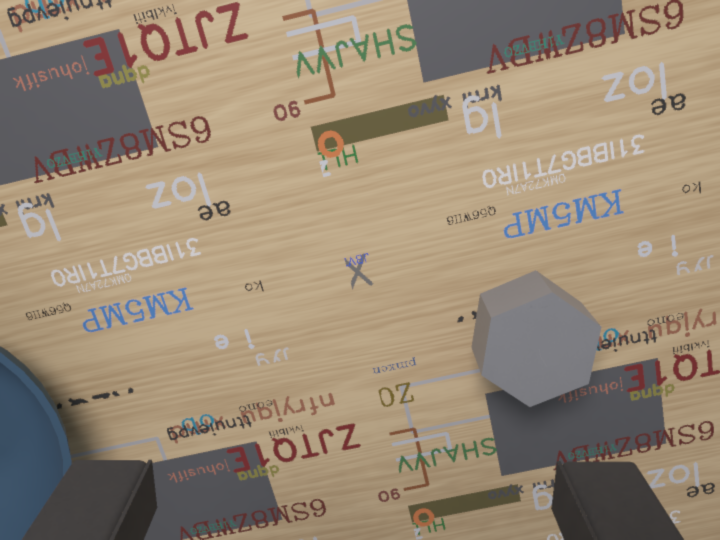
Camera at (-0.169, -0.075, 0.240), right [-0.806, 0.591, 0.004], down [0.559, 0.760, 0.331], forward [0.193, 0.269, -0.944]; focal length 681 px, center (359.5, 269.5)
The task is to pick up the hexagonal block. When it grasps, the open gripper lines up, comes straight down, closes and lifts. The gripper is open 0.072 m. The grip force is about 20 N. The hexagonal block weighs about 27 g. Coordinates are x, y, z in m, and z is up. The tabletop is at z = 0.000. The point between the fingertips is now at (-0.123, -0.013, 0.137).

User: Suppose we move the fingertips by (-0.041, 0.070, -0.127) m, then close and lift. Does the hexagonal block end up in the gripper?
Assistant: Yes
